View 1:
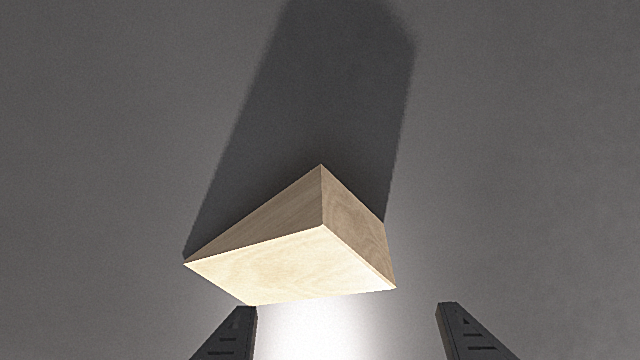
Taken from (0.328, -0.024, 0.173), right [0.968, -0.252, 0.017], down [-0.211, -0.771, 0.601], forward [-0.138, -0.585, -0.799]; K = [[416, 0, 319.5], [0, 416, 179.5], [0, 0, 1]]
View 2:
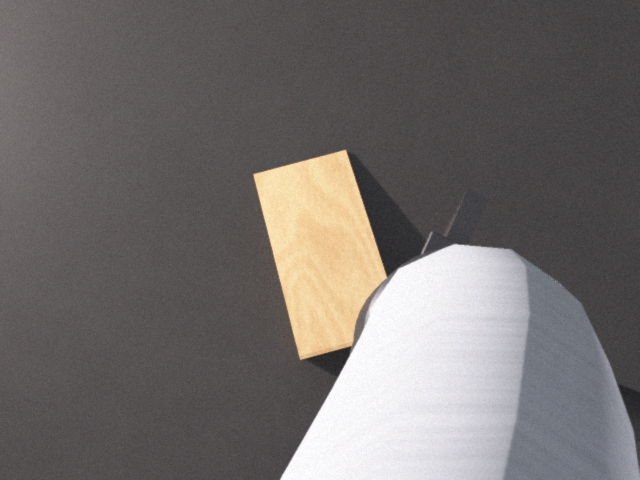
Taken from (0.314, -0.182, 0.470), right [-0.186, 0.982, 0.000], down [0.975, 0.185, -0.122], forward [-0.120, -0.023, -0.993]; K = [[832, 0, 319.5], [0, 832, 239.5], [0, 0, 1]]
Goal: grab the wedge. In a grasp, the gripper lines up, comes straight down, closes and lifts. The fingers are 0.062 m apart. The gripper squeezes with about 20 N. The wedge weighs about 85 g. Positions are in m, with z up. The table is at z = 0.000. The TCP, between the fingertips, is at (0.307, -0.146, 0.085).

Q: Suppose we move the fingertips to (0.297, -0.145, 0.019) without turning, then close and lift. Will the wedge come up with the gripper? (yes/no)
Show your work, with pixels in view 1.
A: Open fingertips: (250, 195) and (381, 193)
Their height above the table: 0.019 m
Way in: clear.
The fingers overlap it by 0.025 m from their tips.
They meet a corner or a slope.
That's too steep for friction to hold.
Answer: no

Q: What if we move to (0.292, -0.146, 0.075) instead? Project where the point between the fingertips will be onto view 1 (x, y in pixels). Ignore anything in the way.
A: (304, 295)

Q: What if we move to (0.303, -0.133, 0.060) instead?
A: (324, 235)

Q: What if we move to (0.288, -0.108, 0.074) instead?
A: (259, 222)
